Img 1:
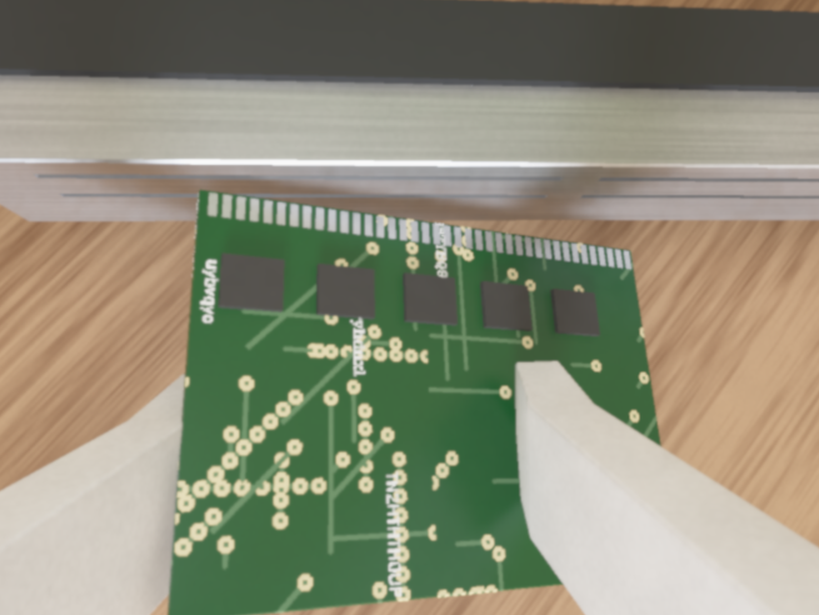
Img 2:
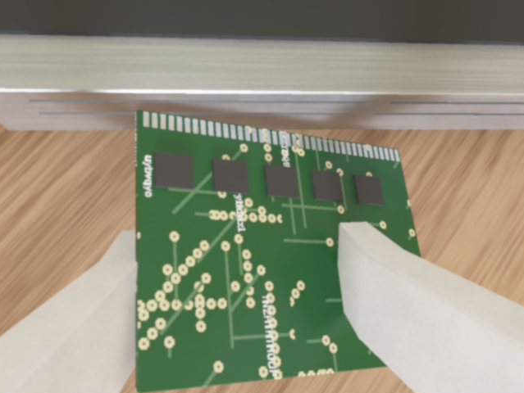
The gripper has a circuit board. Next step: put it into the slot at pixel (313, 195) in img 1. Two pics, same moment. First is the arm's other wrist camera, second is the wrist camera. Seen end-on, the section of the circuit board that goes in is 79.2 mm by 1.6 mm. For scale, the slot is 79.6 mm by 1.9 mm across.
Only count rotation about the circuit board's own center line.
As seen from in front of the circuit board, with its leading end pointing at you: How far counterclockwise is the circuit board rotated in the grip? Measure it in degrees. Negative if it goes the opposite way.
25.2
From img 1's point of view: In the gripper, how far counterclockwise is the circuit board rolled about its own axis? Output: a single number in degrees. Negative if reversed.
-25.2
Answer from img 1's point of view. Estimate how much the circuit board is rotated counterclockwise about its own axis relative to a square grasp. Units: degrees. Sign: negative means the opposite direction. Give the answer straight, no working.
-25.2
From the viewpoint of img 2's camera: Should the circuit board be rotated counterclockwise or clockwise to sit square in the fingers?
counterclockwise
